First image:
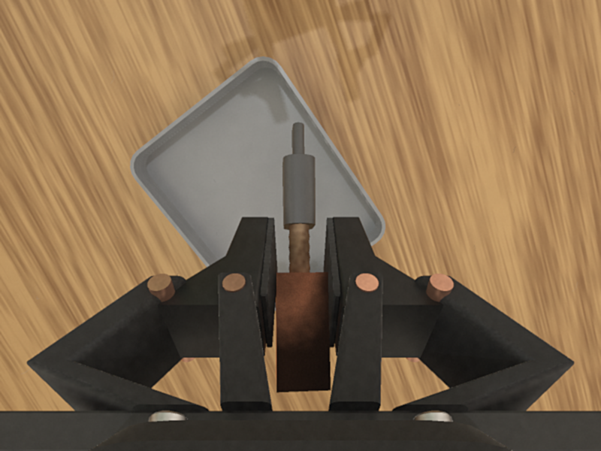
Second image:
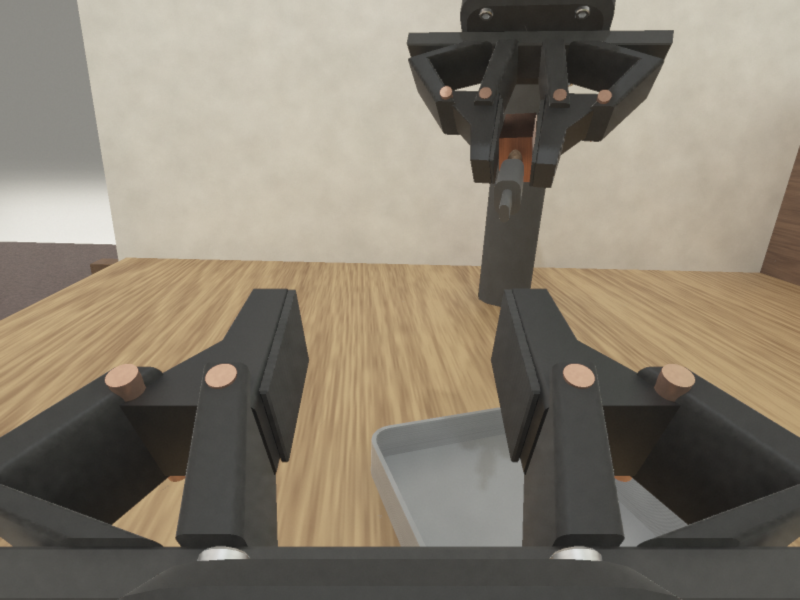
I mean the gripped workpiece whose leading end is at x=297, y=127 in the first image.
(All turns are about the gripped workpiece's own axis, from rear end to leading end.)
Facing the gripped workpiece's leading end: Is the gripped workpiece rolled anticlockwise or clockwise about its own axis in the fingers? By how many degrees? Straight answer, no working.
anticlockwise, 5°
